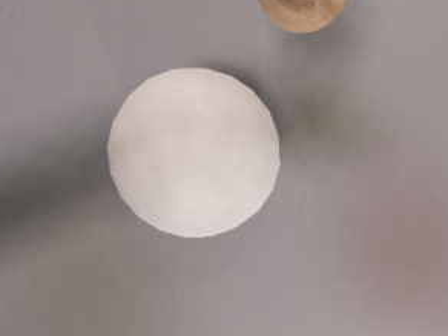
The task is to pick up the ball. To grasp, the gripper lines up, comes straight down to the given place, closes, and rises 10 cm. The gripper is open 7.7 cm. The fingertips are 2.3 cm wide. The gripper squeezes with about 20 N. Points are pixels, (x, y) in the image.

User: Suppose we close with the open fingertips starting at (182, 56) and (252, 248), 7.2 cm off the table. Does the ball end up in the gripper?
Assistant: No.
